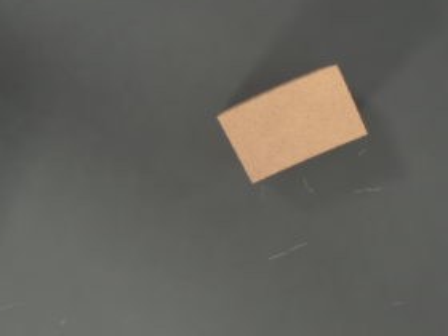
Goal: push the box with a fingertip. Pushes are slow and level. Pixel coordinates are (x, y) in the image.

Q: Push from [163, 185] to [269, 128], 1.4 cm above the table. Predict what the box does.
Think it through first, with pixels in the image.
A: In the image, it goes mostly right.
The center of mass is at [288, 120].
The push's line passes through the center of mass.
Pushing right, through the center of mass, slides it with almost no turn.
Answer: It slides along with almost no turn.
